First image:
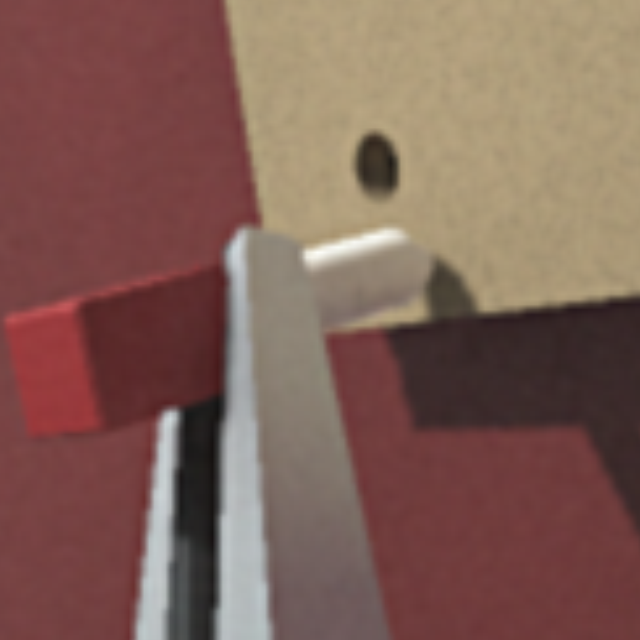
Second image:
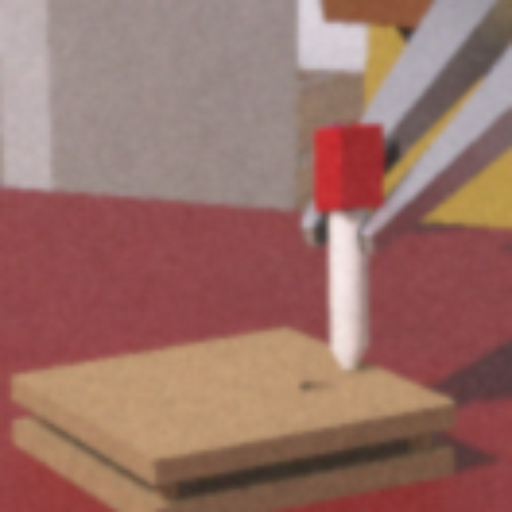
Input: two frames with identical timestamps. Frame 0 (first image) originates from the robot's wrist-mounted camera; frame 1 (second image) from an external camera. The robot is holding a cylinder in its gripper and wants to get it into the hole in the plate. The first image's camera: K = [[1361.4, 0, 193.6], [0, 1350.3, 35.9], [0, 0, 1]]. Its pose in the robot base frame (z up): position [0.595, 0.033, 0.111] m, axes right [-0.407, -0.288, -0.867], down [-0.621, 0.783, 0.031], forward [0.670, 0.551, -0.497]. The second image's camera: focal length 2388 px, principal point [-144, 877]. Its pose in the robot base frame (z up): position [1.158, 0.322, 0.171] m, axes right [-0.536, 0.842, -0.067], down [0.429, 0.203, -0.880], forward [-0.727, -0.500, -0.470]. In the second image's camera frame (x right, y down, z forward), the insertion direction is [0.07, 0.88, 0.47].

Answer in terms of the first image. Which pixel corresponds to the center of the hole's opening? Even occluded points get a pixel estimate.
[376, 167]
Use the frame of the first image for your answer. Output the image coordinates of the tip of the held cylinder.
[422, 259]
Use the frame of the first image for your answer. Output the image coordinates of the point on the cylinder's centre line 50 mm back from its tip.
[64, 369]
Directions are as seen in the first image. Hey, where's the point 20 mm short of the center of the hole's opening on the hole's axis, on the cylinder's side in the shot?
[227, 182]
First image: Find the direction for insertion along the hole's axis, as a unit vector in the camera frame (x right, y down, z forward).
[0.87, -0.03, 0.50]
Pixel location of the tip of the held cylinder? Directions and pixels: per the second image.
[349, 368]
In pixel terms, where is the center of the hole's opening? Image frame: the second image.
[318, 385]
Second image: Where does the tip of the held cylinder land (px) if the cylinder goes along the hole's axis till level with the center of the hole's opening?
[349, 371]
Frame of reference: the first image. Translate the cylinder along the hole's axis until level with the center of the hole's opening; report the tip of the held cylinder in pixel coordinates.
[426, 259]
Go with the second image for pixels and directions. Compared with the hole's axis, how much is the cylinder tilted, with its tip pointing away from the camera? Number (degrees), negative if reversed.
-14
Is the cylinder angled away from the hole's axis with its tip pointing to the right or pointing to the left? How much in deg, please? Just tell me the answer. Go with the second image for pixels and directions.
Right, 2°
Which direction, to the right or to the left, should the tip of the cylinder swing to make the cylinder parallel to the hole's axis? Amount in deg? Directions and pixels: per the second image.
Left, 2°
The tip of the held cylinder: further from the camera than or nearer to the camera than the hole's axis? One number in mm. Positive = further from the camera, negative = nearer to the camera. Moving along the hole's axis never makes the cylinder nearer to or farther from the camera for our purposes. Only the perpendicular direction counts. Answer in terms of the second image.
10.8
